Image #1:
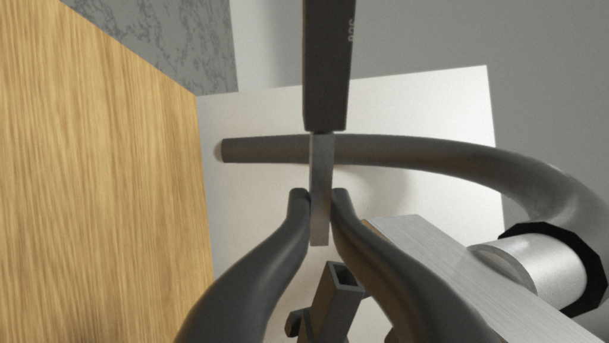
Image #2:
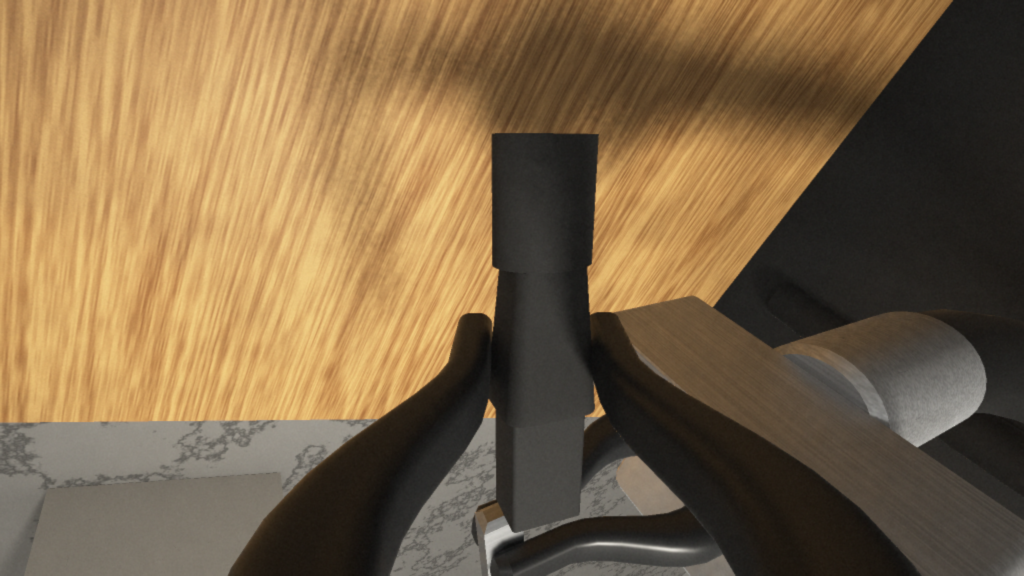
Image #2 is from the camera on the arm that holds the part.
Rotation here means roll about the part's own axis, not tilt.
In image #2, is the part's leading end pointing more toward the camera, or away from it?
away
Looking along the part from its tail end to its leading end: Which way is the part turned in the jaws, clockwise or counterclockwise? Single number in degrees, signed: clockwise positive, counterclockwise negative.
-21
